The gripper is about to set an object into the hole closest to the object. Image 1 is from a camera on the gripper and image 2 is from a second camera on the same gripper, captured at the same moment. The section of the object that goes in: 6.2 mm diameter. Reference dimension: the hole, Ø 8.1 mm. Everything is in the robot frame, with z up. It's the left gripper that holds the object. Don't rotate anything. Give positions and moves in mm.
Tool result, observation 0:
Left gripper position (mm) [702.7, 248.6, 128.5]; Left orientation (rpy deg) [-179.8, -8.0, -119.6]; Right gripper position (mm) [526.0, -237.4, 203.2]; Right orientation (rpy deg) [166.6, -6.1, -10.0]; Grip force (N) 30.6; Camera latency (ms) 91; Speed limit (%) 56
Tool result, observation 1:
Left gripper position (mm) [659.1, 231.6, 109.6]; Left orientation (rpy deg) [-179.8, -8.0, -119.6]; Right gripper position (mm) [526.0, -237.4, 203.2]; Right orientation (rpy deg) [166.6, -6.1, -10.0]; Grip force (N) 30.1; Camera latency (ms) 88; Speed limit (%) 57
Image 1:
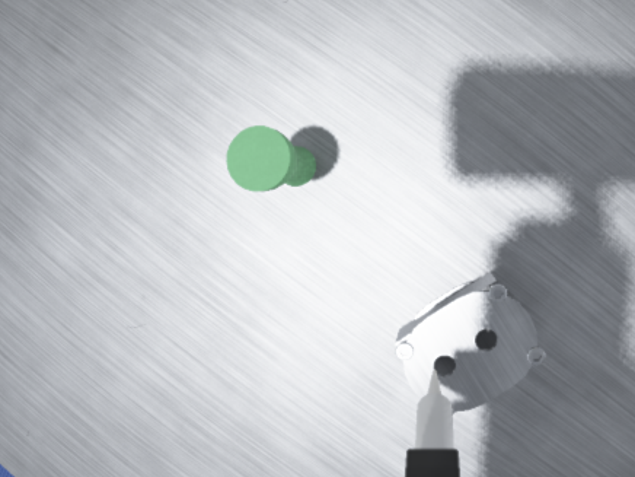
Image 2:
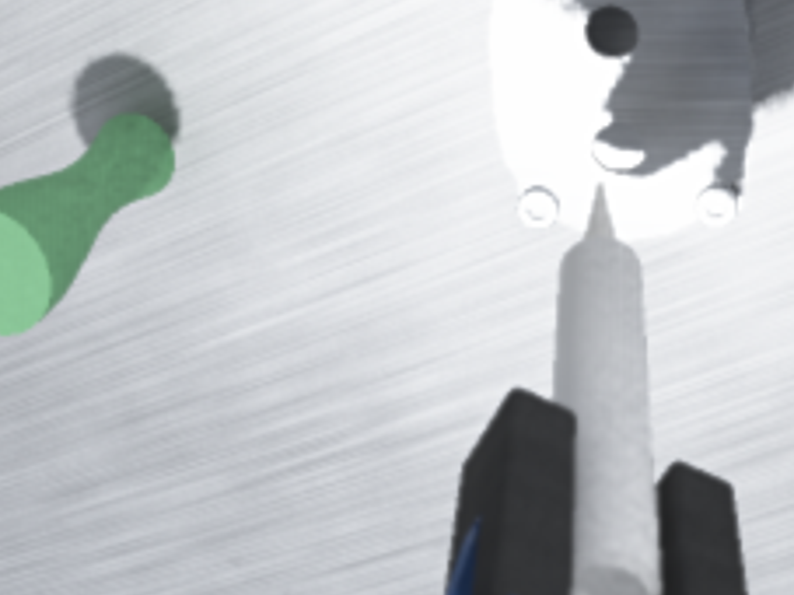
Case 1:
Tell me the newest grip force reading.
30.1 N
